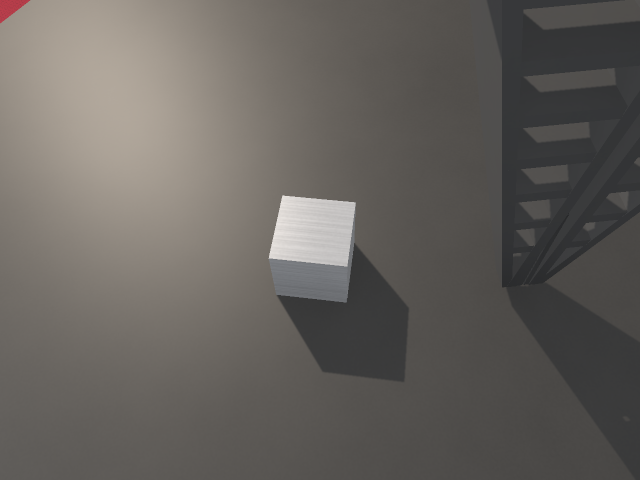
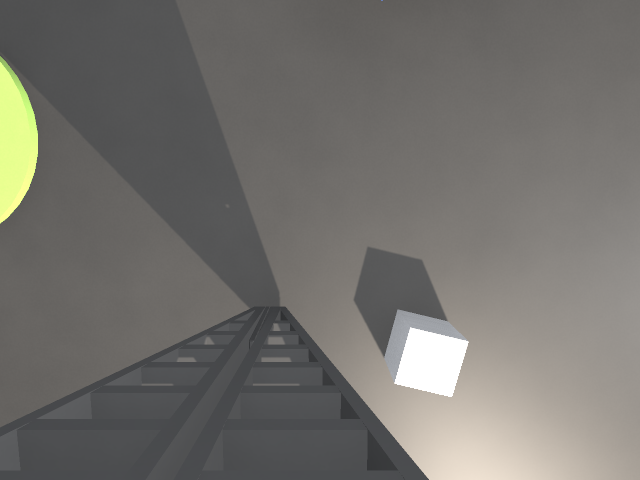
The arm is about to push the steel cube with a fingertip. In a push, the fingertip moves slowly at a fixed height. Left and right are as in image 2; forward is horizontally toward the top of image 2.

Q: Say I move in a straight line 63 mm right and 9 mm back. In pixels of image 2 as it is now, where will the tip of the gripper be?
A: (419, 335)

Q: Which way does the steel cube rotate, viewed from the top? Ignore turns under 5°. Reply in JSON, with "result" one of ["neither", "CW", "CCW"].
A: {"result": "CW"}

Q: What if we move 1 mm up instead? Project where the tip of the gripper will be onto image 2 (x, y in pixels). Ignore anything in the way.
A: (269, 315)

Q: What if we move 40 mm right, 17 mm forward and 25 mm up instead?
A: (375, 289)

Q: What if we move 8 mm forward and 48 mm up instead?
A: (248, 339)

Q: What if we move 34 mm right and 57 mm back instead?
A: (349, 441)

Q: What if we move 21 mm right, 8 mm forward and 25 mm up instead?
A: (320, 313)

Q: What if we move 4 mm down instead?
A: (271, 311)
